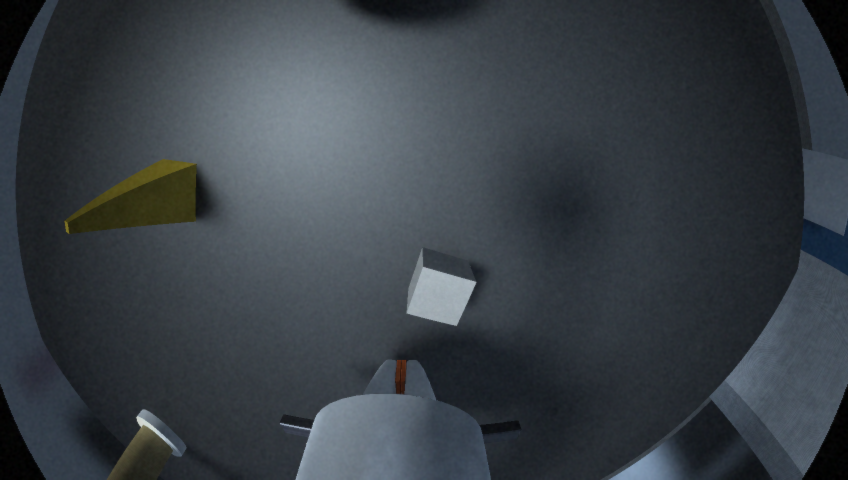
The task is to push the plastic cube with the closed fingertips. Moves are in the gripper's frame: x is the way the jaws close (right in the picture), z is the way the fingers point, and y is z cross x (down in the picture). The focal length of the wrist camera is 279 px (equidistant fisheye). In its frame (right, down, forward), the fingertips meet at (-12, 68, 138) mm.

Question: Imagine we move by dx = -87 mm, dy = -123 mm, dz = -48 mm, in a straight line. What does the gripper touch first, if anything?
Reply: Nothing

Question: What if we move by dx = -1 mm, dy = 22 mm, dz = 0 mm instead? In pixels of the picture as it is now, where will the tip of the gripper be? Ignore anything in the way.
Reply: (401, 392)
